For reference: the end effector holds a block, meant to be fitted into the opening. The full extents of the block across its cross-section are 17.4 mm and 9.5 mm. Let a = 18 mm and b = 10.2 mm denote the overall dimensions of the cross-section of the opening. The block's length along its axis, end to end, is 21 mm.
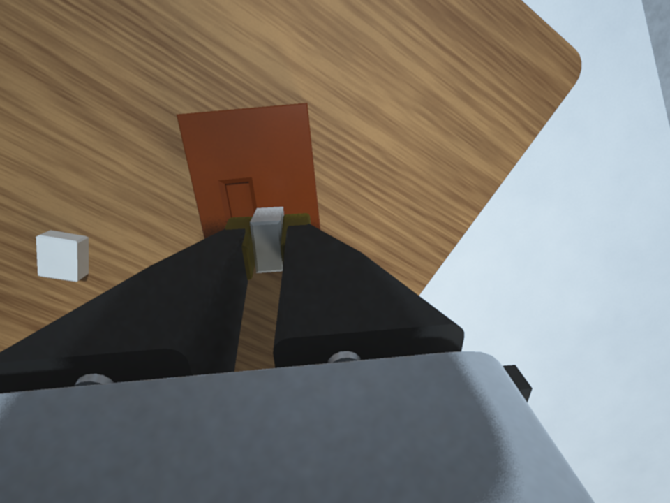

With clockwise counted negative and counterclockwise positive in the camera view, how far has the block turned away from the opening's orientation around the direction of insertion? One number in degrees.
-2.7°
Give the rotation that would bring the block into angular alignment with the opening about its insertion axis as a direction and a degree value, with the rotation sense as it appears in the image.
anticlockwise 2.7 deg
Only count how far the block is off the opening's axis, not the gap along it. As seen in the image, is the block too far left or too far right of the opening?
Too far right
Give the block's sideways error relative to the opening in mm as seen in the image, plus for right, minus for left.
+15.4 mm
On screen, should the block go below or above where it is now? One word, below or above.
above
